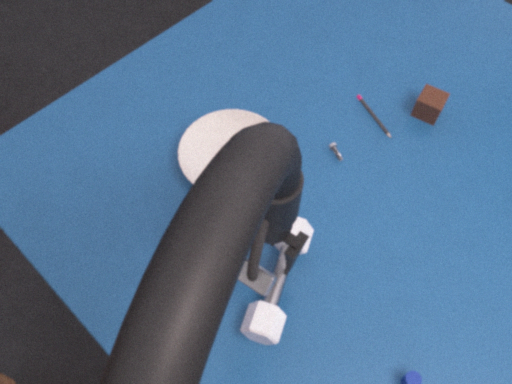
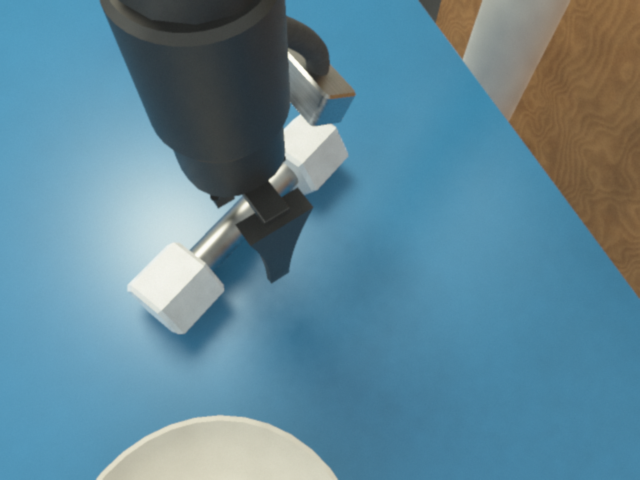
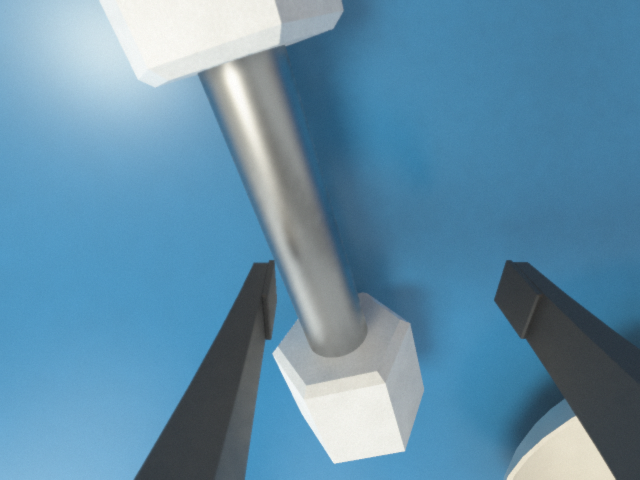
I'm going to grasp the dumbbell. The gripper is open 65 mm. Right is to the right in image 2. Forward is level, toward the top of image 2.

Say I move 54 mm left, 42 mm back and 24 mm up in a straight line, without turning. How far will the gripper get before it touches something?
All the way
